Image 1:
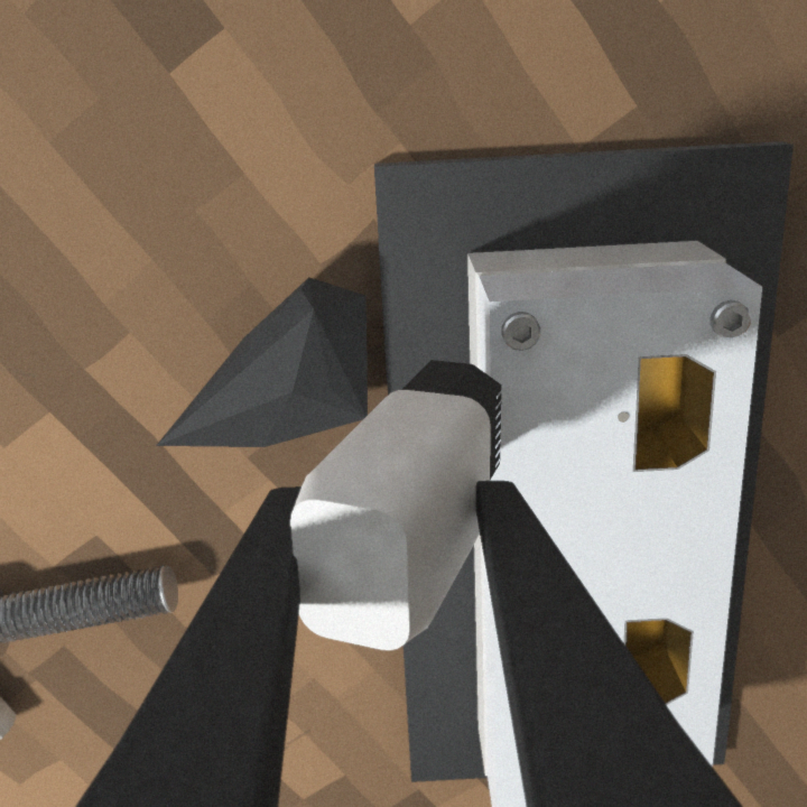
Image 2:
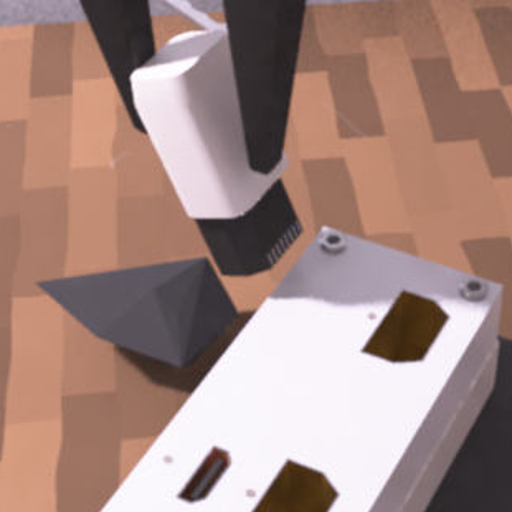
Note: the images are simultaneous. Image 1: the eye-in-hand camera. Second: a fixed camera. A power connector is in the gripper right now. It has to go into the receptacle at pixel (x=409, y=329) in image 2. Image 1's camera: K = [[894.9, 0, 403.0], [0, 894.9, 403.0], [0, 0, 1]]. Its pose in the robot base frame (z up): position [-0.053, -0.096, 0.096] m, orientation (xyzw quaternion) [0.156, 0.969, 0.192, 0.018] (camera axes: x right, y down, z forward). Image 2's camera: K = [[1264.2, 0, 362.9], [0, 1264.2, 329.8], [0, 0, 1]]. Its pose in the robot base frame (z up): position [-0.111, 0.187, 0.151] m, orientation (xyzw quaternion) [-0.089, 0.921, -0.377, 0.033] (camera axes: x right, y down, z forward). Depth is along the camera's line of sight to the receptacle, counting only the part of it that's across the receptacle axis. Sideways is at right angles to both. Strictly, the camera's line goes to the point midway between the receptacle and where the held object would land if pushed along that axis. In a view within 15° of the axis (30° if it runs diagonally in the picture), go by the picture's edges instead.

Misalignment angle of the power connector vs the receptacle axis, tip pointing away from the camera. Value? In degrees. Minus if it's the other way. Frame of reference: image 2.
-11

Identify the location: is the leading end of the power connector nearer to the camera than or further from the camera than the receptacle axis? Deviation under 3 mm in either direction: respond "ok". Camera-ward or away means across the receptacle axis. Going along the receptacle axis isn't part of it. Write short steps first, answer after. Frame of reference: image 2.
Image 2: tip at (266, 249), receptacle at (409, 329)
Image 1: tip at (466, 420), receptacle at (674, 413)
Let g be the gap along the axis, d the offset away from image 2's camera, and s the offset to the right in image 2
s ≈ -33.4 mm
In image 2 it looks 17.5 mm out along the axis: 0.7 g + 0.71 d + 0.06 s = 17.5
In image 1 it looks -20.5 mm out along the axis: 0.48 g - 0.86 d + 0.15 s = -20.5
Solving: g = 6.1 mm, d = 21.4 mm
=> Further

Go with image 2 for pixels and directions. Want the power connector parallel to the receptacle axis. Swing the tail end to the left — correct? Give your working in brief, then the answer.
Tip at (266, 249)
50 mm back along its center line: (183, 65)
If it were straight, that would be at (255, 73)
The difference has a component of 75.5 px to the left
At about 4.66 px/mm, that's 75.5 / 4.66 = 16.2 mm
Its tail end leans asin(16.2 / 50) = 19° that way, so its tip points to the right
=> No

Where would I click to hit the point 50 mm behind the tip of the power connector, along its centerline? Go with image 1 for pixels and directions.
(357, 565)

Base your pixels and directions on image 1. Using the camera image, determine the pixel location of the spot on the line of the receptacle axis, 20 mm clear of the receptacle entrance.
(710, 460)

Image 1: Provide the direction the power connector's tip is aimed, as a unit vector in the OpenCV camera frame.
[0.34, -0.37, 0.86]

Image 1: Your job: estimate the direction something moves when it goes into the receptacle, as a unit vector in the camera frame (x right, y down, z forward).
[-0.02, -0.38, 0.93]

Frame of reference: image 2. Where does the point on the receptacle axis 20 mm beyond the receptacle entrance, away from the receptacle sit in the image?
(412, 265)

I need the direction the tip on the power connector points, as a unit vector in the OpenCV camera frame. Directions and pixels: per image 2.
[0.32, 0.77, 0.55]

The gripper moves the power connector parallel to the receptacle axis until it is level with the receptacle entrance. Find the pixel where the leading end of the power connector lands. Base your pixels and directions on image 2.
(267, 268)

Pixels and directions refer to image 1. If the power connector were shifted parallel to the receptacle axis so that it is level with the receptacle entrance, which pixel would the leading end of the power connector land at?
(463, 407)

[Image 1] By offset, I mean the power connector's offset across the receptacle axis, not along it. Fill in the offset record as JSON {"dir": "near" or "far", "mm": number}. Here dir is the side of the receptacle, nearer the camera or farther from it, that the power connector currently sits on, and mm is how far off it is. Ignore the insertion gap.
{"dir": "near", "mm": 20.3}

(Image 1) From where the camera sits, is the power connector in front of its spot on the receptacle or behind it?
in front
